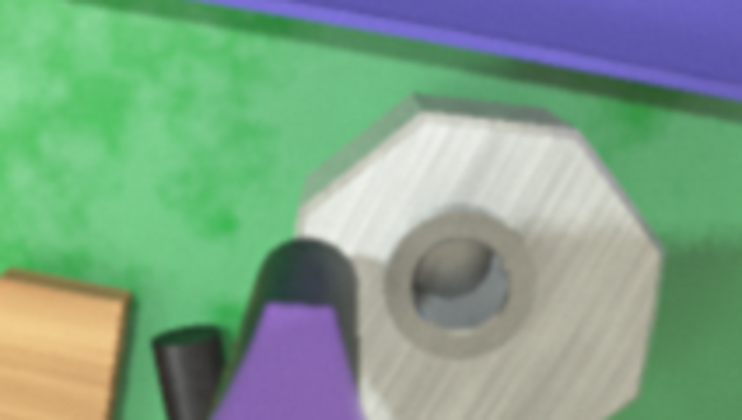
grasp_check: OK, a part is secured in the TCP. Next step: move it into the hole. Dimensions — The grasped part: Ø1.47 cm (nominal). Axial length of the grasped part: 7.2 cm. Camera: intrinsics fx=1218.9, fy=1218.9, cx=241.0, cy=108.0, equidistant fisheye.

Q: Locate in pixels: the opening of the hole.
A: [460, 286]

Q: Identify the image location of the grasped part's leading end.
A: [306, 286]

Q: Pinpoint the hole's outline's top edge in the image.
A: [462, 240]

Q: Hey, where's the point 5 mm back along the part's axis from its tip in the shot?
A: [305, 295]

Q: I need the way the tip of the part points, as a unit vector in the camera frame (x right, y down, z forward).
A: [0.09, -0.10, 0.99]

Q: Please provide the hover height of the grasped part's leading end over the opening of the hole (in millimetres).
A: 29.5

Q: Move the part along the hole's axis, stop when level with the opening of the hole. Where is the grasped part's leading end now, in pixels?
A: [313, 242]

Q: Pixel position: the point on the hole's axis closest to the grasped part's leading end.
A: [478, 337]

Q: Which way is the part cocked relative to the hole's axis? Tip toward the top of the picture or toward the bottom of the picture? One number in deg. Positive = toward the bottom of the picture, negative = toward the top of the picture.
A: 0

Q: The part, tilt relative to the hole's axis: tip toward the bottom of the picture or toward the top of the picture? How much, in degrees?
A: 0°

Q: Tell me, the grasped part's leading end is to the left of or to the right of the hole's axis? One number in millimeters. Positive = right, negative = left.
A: -24.6

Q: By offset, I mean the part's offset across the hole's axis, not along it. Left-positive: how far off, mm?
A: 24.6 mm

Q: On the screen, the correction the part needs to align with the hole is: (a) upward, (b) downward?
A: (b) downward

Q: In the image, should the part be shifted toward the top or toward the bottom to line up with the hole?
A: Toward the bottom
